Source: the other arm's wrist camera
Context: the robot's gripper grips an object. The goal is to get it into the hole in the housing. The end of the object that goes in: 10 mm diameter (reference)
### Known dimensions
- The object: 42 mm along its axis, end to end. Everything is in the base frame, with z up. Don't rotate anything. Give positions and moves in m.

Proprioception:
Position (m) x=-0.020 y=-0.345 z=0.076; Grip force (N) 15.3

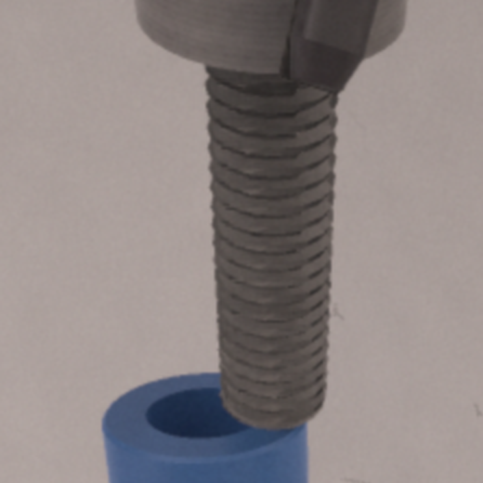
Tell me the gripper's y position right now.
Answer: -0.345 m
